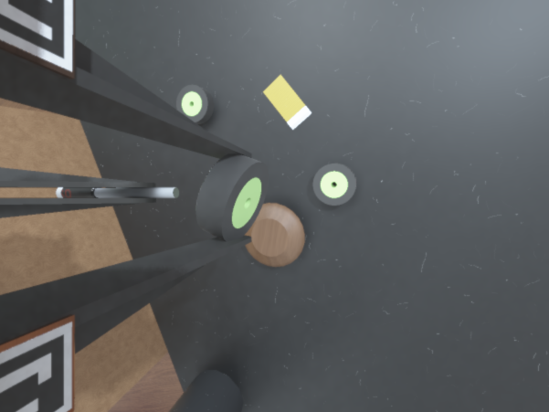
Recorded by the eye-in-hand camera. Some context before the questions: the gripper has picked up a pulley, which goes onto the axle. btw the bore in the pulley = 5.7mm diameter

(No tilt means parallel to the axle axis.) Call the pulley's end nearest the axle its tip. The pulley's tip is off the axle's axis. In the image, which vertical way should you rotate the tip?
Down
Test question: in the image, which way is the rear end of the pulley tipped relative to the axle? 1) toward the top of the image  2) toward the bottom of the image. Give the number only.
2
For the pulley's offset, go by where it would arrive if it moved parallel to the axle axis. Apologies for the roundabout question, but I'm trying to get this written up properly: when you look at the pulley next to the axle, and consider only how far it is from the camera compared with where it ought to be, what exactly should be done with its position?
Move it closer to the camera
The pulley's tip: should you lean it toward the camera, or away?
toward
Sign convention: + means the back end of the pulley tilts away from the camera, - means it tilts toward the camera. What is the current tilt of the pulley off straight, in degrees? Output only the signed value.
-4
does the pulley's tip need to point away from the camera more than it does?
no
